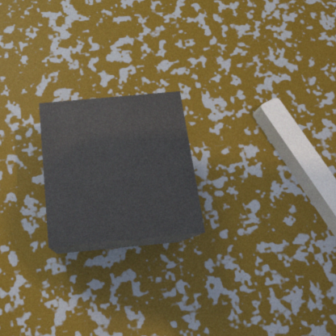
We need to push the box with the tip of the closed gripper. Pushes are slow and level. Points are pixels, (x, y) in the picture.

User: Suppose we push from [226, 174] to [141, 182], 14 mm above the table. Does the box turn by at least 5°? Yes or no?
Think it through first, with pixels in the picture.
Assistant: In the picture, it goes mostly left.
The center of mass is at [114, 177]. Projected to the push's height, it's at [112, 184].
The push's line passes through the center of mass.
Pushing left, through the center of mass, slides it with almost no turn.
Answer: No
